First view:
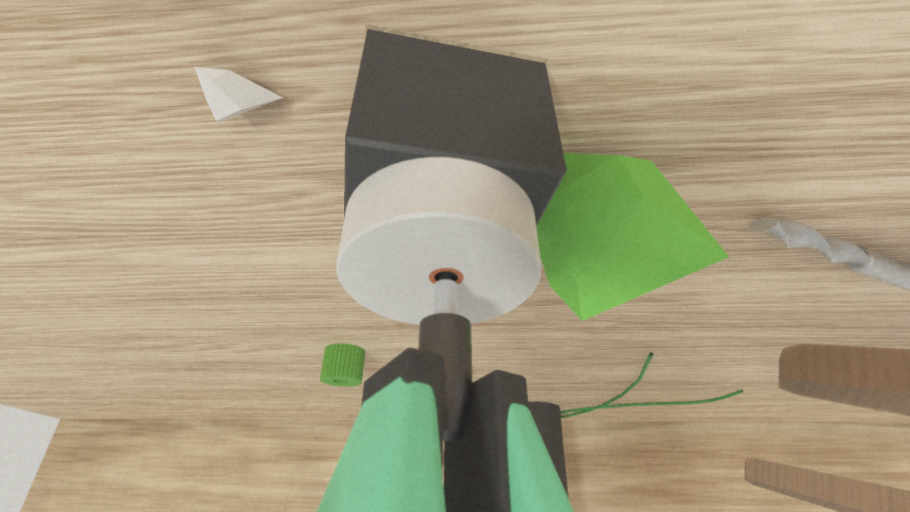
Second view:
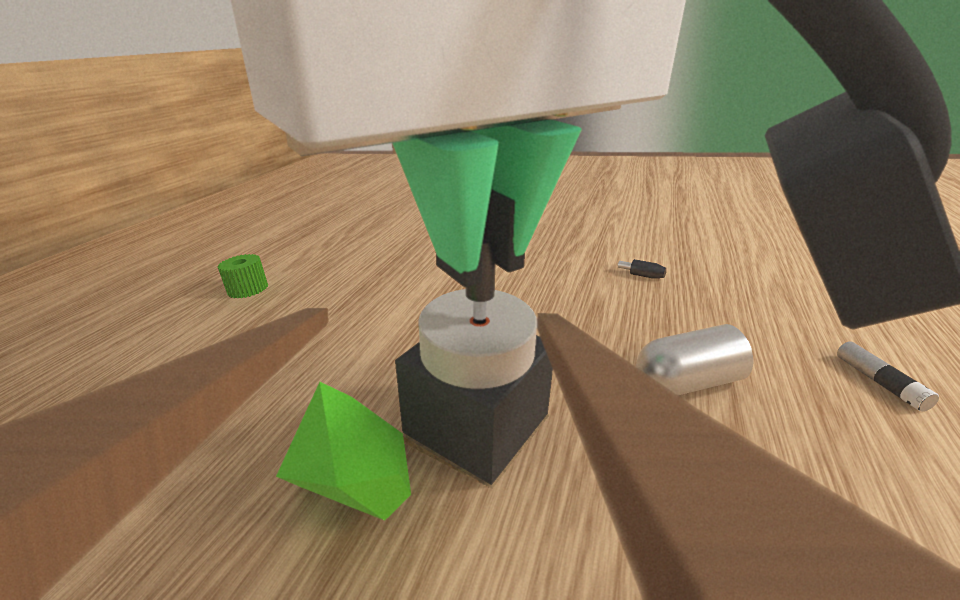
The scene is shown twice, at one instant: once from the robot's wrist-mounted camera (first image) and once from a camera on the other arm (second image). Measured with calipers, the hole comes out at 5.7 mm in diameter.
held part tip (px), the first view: [445, 283]
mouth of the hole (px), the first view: [446, 277]
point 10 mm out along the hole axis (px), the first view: [445, 315]
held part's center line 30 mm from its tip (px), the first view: [444, 412]
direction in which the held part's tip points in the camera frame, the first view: [0.00, -0.81, 0.58]
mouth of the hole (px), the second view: [479, 320]
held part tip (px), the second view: [479, 317]
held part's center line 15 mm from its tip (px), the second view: [480, 285]
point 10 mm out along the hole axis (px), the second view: [479, 299]
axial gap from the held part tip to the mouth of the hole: 1.6 mm
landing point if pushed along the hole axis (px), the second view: [479, 320]
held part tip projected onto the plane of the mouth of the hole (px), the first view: [446, 277]
